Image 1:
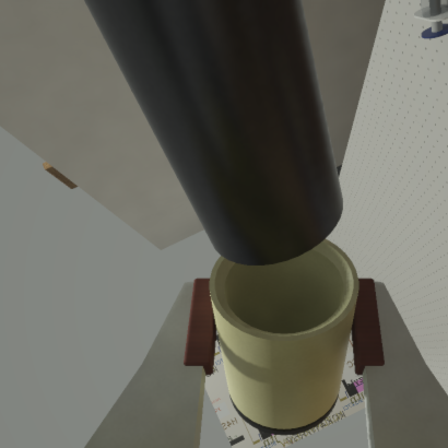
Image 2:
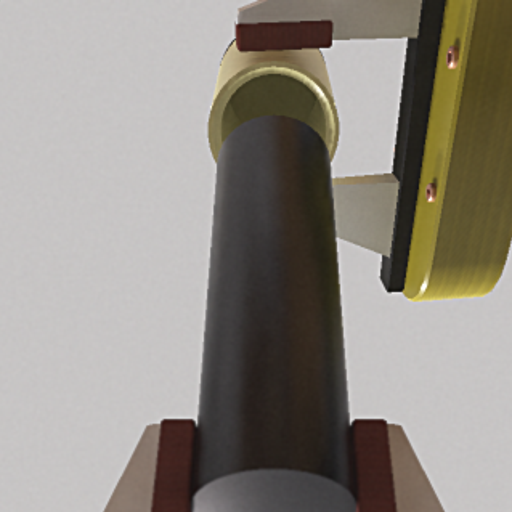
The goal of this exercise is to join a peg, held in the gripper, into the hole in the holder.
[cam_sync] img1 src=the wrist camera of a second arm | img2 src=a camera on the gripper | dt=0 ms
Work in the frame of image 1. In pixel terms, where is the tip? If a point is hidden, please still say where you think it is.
(274, 214)
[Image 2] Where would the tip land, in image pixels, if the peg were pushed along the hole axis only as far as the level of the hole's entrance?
(273, 141)
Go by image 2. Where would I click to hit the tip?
(273, 168)
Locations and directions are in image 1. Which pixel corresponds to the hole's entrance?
(284, 279)
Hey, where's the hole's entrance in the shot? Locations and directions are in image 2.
(273, 134)
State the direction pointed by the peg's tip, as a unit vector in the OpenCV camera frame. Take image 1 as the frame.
[0.26, 0.63, 0.73]
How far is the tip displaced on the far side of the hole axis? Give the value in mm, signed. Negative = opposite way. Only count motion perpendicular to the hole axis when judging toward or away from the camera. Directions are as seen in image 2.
2
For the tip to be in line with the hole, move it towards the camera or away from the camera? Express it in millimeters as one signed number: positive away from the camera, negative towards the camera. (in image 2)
-2
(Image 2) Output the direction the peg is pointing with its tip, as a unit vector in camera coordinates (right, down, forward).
[0.01, -0.83, 0.55]
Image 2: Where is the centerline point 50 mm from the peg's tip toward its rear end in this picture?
(273, 321)
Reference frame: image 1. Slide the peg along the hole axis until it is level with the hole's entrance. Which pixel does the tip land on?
(276, 279)
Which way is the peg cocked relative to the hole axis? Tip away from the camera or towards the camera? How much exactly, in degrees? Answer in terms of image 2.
Towards, 15 degrees
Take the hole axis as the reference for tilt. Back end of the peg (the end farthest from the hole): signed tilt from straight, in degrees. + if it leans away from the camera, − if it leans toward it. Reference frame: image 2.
15°
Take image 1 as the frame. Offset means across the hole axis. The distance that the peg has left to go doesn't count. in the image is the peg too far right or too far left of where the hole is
too far left
